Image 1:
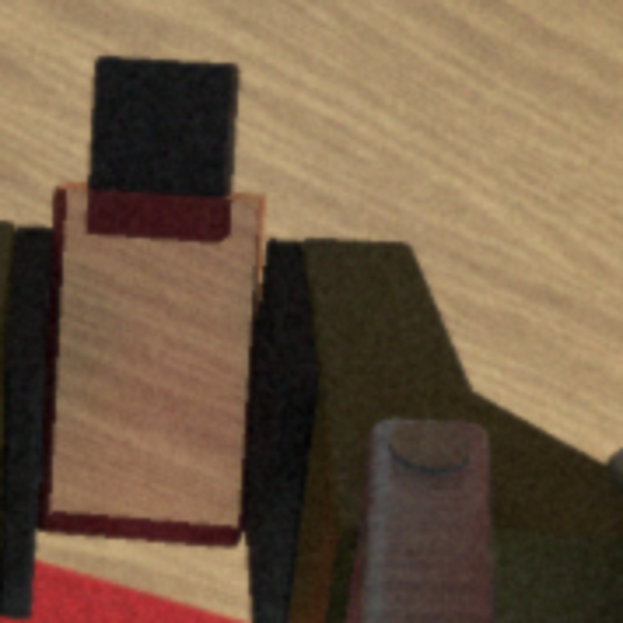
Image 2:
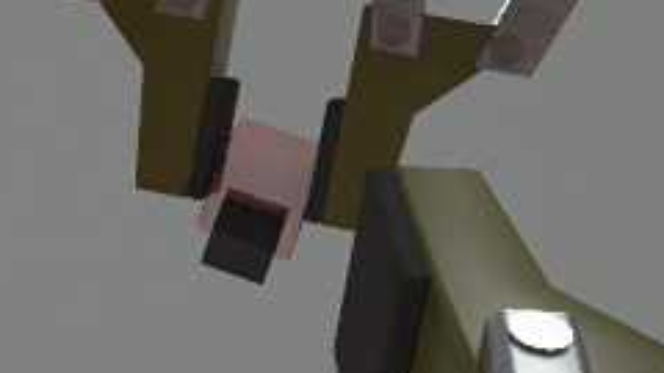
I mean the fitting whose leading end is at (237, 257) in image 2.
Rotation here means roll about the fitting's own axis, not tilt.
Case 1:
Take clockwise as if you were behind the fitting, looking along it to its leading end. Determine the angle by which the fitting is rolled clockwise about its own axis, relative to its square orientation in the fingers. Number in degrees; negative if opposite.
-9.9
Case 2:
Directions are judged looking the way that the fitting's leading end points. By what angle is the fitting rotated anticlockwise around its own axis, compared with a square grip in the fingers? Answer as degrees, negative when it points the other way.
9.9
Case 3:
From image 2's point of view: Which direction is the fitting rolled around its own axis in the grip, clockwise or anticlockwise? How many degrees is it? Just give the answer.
Clockwise, 9.9 deg
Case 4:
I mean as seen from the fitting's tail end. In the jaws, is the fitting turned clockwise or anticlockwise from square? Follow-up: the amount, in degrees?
Anticlockwise, 9.9 deg
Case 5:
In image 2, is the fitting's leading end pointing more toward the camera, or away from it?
Toward
